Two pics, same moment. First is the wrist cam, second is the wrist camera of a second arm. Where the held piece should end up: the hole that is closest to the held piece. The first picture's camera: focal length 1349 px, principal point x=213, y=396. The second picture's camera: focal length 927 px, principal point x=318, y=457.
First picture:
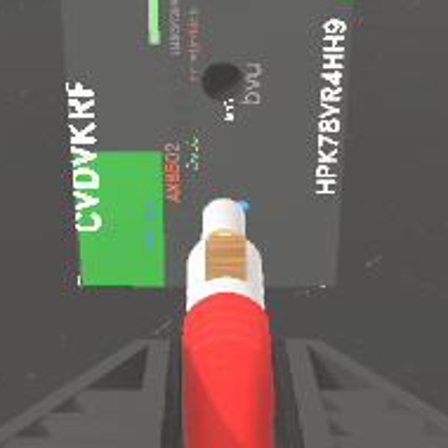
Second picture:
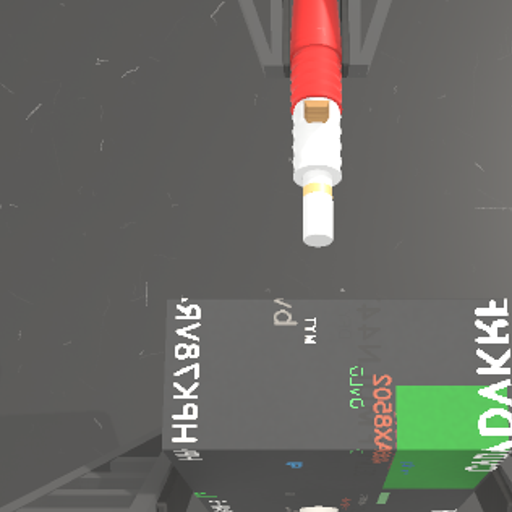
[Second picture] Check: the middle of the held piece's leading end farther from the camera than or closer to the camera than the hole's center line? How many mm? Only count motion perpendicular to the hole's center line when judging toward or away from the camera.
4.8 mm farther
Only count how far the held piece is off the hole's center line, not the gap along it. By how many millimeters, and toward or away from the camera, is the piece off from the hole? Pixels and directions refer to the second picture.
4.8 mm away from the camera.
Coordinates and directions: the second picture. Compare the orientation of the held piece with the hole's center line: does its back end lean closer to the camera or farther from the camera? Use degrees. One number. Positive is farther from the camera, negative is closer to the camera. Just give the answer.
0.0
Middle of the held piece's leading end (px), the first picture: x=223, y=216
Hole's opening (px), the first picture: x=222, y=82
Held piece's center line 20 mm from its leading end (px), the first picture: x=225, y=304
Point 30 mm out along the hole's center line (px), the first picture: x=222, y=182
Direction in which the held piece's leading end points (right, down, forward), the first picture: [-0.01, -0.59, 0.81]
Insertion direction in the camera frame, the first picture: [0.01, -0.59, 0.81]
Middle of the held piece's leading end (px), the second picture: x=318, y=240
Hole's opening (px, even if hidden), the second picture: x=318, y=399
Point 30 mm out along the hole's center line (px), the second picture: x=318, y=225
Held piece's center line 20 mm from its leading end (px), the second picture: x=316, y=135
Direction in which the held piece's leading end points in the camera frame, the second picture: [0.01, 0.98, -0.21]
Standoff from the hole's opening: 29.6 mm
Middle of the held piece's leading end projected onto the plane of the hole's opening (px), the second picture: x=318, y=407
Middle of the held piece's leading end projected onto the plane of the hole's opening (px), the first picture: x=223, y=114
